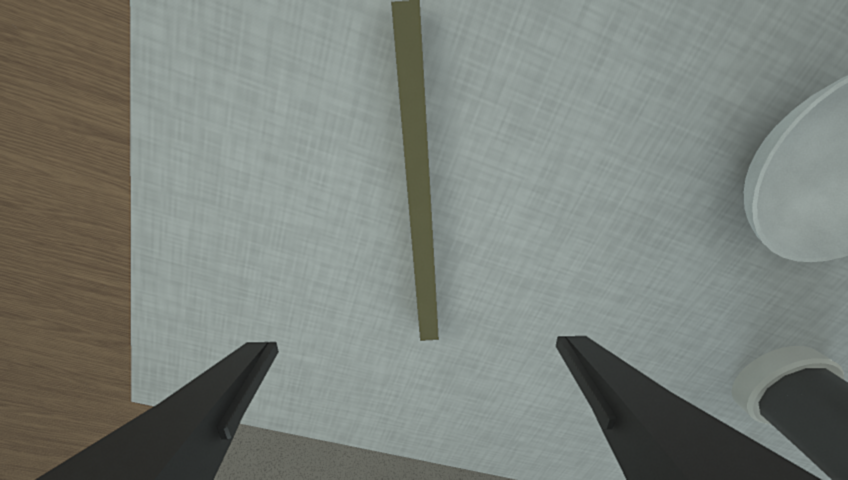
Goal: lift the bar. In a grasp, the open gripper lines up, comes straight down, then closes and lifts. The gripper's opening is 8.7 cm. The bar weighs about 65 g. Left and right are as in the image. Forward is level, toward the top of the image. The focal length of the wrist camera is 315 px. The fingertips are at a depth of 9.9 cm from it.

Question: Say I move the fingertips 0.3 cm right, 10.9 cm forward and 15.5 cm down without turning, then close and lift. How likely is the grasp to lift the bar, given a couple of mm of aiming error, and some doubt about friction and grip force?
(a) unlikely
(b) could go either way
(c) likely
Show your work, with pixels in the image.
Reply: Open fingertips: [350, 35] and [488, 35]
Their height above the table: 0.4 cm
Way in: clear.
The fingers overlap it by 1.4 cm from their tips.
Width at the pads: 1.6 cm
Once gripped, the pads press on it head-on.
Weight: about 65 g
Center of mass: [419, 202], 10.8 cm horizontally from the middle of where it's gripped
The pads can hold that.
Answer: c

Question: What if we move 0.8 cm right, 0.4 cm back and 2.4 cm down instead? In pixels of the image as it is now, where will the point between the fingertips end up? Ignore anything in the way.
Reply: [437, 308]
